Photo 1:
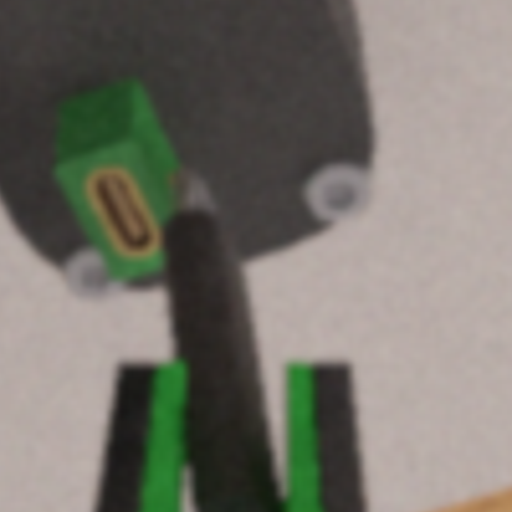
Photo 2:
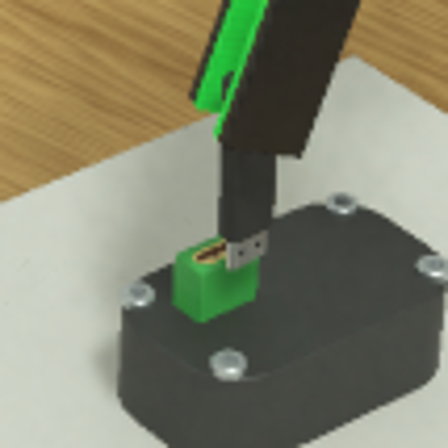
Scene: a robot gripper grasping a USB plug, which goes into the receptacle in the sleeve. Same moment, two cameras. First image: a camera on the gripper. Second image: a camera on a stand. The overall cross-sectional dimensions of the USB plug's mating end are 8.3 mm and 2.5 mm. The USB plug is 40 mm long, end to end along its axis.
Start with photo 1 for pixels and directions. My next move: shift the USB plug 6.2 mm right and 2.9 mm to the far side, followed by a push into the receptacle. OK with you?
Not yet. That move goes the wrong way. Tilt the USB plug's back end 4° left and 3° to the near side, pivoting on its tip. Move the USB plug 6.2 mm left and 2.9 mm to the far side. Then slide it straight in.

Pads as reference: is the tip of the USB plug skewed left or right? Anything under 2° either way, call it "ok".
left

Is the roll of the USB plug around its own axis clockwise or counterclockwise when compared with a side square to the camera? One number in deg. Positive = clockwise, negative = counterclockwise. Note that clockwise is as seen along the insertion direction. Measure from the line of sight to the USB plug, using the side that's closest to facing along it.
-15

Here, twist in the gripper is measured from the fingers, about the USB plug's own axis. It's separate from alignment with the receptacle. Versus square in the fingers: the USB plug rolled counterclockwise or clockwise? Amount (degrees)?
20° counterclockwise
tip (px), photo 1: (195, 201)
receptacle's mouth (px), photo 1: (123, 212)
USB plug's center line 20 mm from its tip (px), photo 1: (217, 355)
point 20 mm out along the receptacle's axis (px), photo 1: (119, 354)
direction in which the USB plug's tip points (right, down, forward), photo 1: [-0.11, -0.65, 0.75]
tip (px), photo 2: (245, 259)
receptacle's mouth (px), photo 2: (217, 252)
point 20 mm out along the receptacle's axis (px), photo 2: (223, 156)
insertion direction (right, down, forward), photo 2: [-0.01, 0.84, 0.54]
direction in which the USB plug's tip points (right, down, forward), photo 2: [0.03, 0.79, 0.61]
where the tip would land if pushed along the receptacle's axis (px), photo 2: (244, 270)
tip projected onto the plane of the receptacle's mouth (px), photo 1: (195, 186)

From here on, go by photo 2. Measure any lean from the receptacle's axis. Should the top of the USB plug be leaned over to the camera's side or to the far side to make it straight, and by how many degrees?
To the far side, 5 degrees.

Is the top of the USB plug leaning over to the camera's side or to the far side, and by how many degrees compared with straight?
To the camera's side, 5 degrees.
